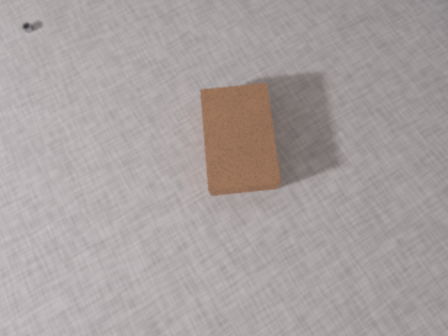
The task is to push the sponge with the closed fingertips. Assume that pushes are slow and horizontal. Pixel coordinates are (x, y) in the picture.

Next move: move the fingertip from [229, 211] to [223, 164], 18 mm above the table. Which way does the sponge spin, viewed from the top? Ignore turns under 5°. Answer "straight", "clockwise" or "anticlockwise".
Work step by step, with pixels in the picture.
In the picture, it goes mostly up.
The center of mass is at [239, 139].
The push's line passes left of the center of mass.
Pushing up, left of the center of mass, turns it clockwise.
Answer: clockwise
